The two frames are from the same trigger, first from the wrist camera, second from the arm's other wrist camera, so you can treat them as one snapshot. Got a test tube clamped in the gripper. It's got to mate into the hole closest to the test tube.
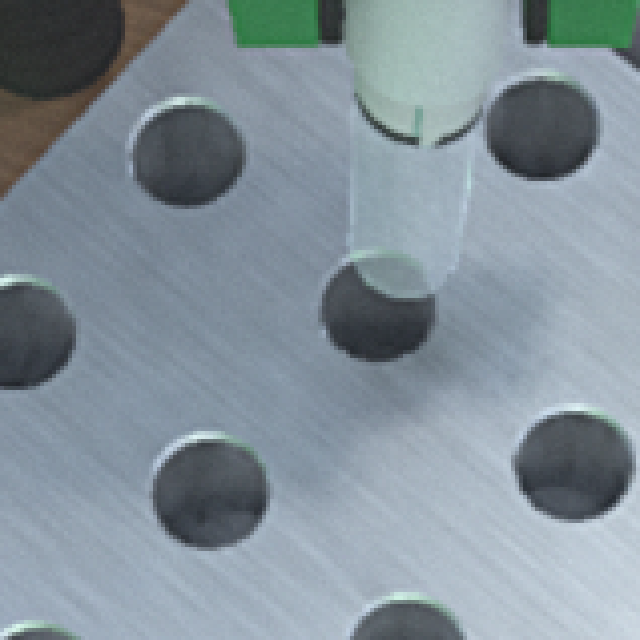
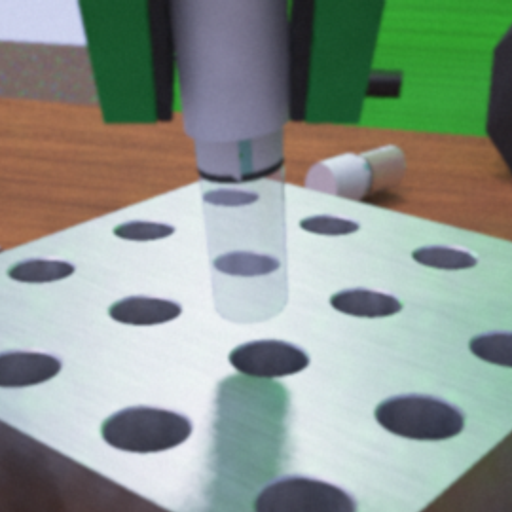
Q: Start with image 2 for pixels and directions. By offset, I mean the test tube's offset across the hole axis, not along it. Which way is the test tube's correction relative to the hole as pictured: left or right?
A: Right

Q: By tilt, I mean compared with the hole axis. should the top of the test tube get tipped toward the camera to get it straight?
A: no

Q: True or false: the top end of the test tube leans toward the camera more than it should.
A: True

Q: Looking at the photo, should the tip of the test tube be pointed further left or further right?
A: It should be pointed further left.

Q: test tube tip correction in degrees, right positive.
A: -6
